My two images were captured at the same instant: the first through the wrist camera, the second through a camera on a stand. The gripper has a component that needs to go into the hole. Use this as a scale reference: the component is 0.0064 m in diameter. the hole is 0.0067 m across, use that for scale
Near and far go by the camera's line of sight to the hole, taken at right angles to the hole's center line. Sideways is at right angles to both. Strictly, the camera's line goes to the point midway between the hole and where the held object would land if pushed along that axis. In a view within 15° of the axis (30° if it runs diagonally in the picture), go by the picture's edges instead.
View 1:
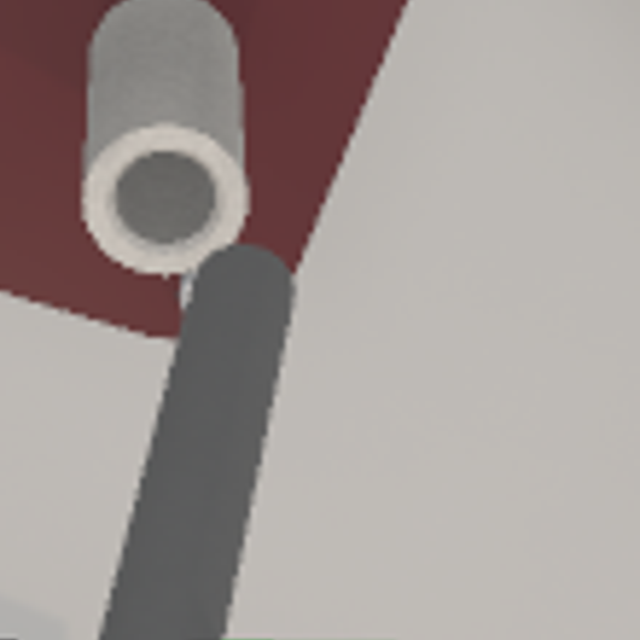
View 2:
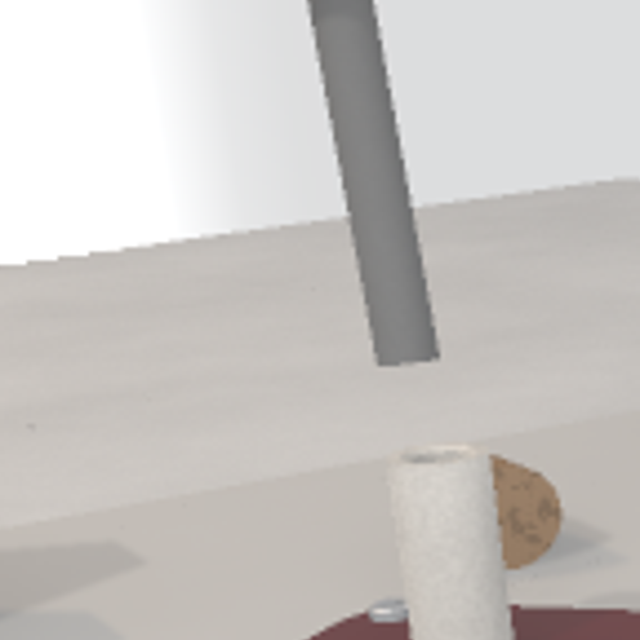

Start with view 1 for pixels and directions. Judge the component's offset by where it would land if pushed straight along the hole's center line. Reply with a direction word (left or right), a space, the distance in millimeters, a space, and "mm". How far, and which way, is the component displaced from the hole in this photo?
right 4.8 mm

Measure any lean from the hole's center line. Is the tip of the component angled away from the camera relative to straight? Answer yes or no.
no

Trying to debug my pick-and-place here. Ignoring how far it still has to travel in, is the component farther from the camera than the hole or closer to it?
Farther

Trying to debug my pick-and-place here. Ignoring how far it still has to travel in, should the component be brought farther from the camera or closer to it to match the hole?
Closer

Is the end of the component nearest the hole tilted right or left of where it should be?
right

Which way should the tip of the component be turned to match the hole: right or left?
Left
